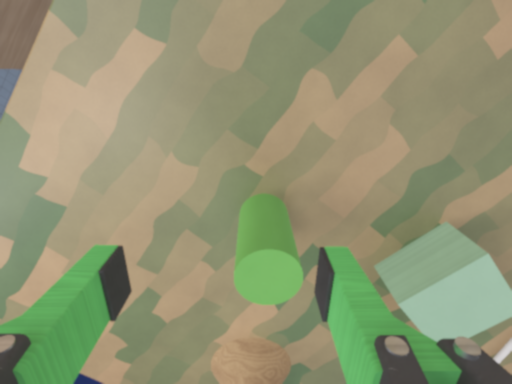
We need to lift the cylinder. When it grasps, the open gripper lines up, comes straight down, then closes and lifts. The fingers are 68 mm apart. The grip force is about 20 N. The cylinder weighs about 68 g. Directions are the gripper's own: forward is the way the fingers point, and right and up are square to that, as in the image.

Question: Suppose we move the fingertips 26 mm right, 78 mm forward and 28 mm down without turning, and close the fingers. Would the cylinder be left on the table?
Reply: No

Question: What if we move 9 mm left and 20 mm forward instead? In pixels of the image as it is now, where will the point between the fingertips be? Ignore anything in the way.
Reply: (206, 238)

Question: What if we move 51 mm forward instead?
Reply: (232, 207)
